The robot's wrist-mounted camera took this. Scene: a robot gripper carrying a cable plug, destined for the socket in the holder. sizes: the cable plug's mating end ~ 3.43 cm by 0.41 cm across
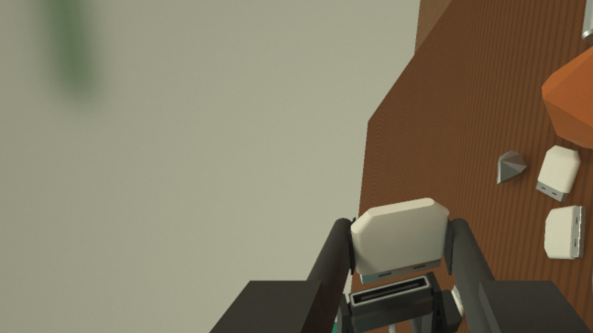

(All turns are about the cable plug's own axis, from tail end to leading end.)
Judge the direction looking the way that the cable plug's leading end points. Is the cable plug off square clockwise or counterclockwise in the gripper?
counterclockwise
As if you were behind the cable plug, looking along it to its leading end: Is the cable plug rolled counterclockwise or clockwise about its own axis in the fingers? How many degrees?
17° counterclockwise
